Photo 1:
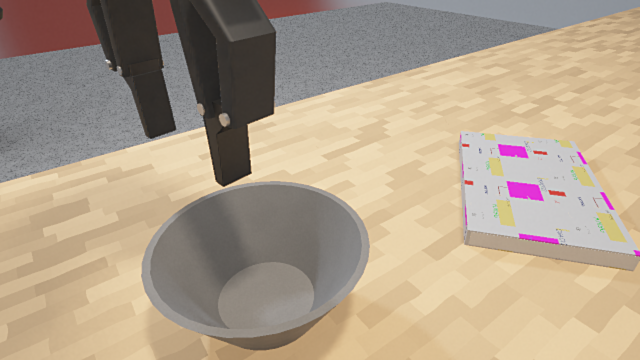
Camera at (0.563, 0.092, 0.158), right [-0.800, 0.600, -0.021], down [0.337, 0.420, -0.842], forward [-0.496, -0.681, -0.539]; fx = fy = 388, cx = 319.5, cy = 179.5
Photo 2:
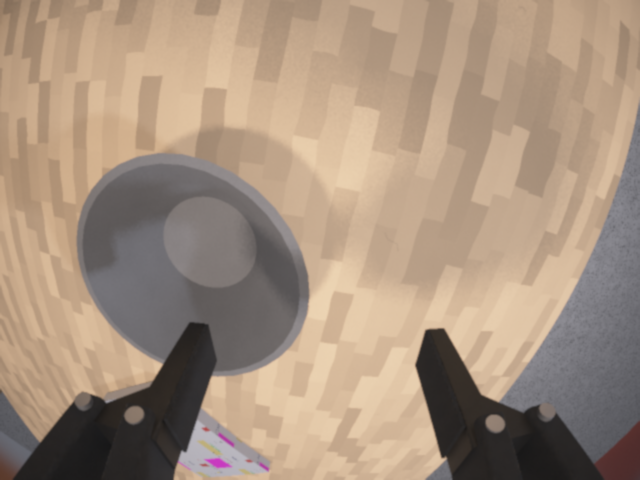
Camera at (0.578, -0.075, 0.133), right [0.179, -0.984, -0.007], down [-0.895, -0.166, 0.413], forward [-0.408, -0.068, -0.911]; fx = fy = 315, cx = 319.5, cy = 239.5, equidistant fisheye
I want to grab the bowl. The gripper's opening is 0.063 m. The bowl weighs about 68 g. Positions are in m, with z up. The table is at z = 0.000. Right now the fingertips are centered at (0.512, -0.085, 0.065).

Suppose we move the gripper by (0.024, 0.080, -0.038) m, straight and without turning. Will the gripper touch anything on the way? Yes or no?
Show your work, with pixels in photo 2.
Path of the gripper's tip: (316, 349) to (130, 192)
Height above the table: 0.065 m to 0.027 m
After 0.059 m, a finger hits the bowl at (268, 218).
Answer: Yes
